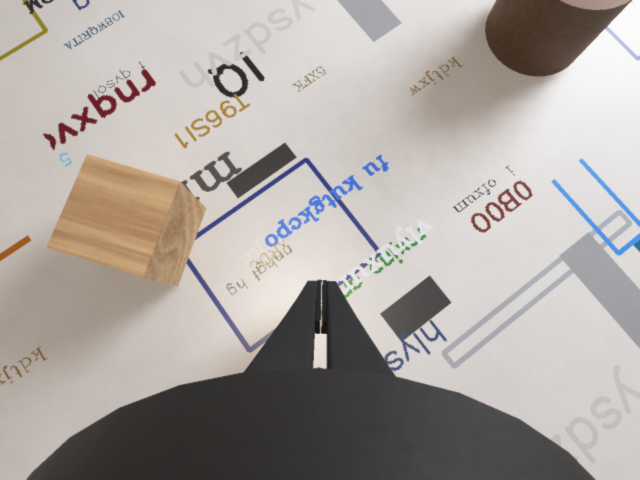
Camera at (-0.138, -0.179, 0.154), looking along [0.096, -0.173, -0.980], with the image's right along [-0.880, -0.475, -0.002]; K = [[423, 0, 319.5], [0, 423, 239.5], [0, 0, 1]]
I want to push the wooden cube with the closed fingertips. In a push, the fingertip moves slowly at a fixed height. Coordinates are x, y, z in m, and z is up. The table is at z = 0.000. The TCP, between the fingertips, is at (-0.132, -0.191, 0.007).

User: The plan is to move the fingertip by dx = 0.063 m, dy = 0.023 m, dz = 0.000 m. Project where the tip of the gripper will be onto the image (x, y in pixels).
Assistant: (130, 257)

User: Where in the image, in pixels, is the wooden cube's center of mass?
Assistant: (135, 225)

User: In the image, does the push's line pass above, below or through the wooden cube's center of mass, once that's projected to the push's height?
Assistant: Below it

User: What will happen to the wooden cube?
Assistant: It slides, and turns clockwise by about 45° (seen from above).

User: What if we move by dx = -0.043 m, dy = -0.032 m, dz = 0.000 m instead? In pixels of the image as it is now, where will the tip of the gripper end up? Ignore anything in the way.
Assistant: (475, 263)
